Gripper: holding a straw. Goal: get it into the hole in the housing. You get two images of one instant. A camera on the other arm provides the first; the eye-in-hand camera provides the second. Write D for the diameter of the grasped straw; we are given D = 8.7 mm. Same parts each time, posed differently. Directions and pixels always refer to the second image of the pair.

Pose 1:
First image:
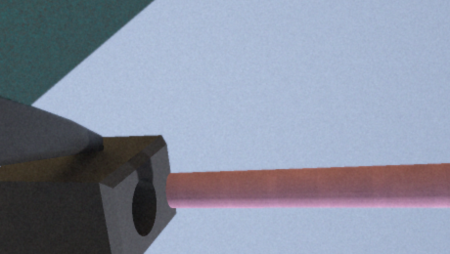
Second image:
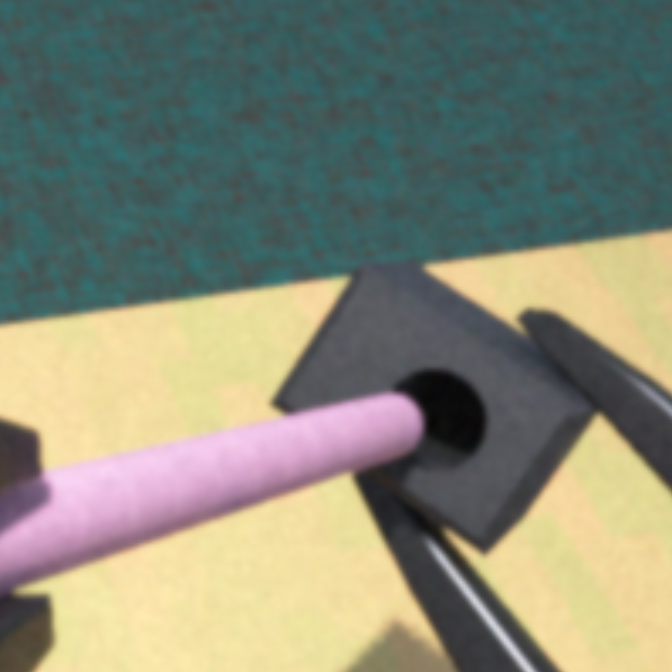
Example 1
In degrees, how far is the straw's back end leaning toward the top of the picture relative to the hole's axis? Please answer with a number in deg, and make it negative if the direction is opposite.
0.6
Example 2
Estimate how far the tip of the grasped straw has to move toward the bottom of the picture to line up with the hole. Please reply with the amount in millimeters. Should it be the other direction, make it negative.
0
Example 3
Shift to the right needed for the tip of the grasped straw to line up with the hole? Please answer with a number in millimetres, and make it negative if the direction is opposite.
5

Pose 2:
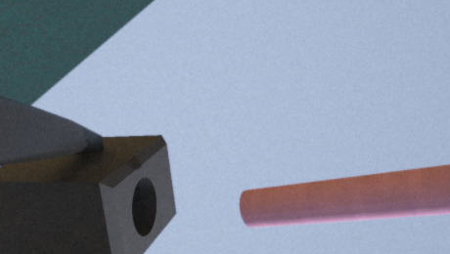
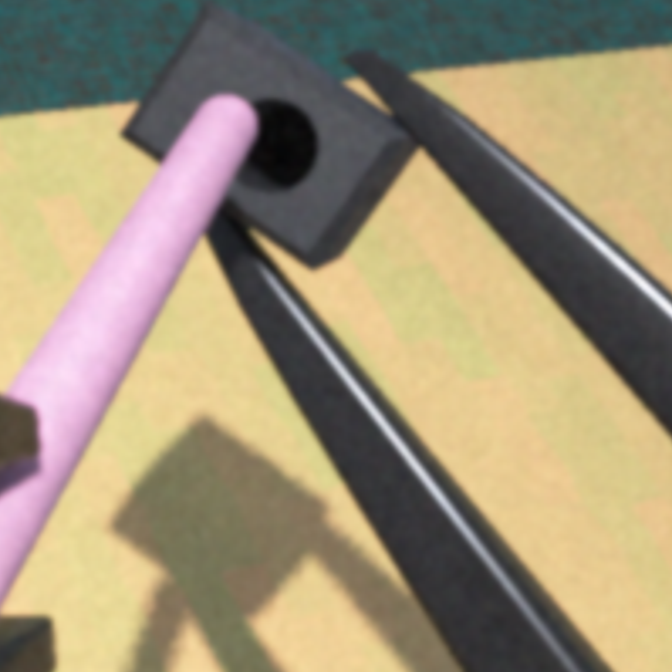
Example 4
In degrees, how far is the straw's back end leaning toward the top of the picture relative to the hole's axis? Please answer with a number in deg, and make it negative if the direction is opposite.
-16.1
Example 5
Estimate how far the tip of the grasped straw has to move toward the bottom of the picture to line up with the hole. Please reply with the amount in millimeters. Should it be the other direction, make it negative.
3
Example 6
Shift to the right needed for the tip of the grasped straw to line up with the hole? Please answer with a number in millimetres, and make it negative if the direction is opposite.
2

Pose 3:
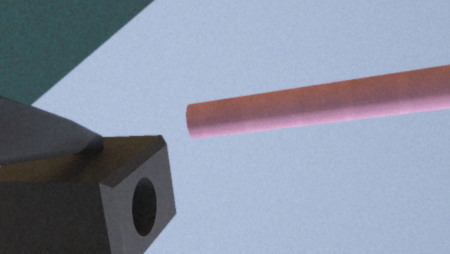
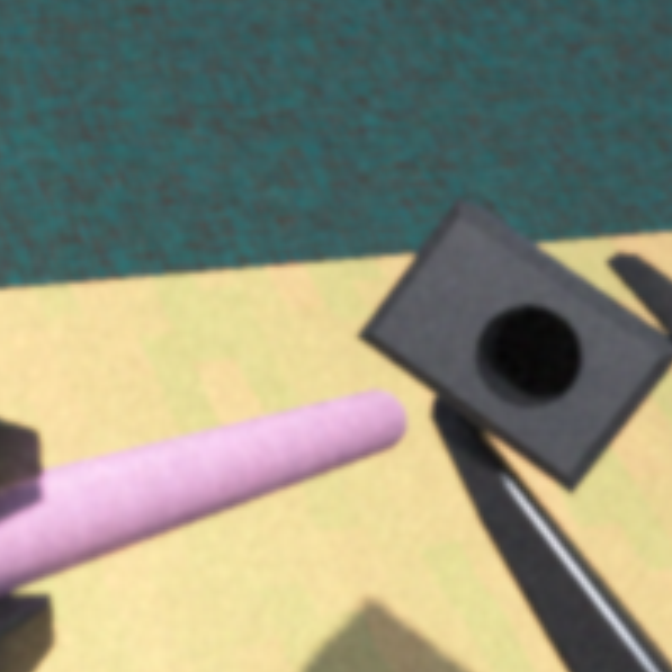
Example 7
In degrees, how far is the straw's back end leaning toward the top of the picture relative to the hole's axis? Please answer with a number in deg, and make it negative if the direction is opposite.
-0.9
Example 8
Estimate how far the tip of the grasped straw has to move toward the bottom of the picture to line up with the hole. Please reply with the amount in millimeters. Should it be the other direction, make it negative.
-9
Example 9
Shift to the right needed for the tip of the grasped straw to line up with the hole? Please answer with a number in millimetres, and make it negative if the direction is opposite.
19

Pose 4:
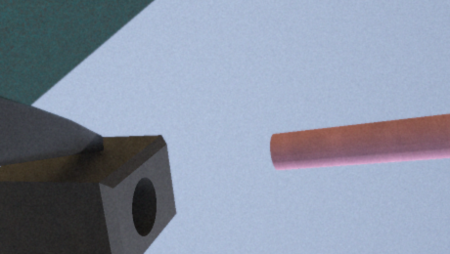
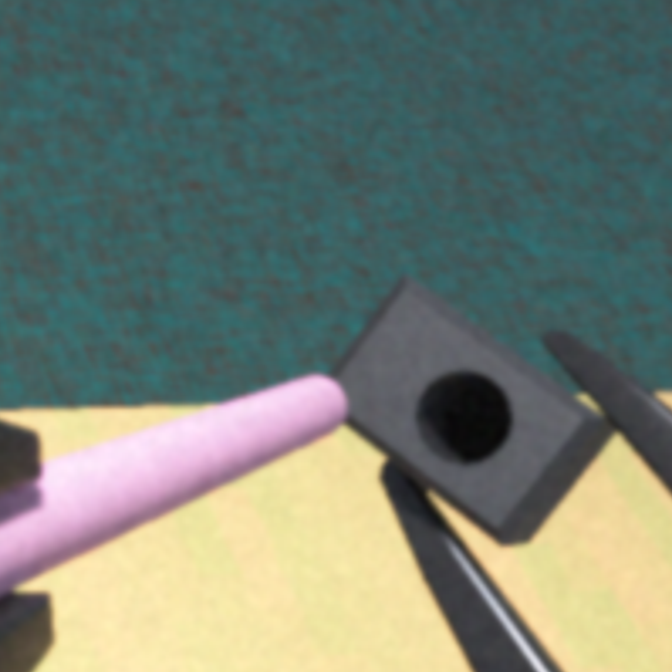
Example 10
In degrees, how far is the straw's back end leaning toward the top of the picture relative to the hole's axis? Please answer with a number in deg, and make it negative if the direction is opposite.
-8.3
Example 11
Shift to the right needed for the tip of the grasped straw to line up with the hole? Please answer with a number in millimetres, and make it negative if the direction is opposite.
16
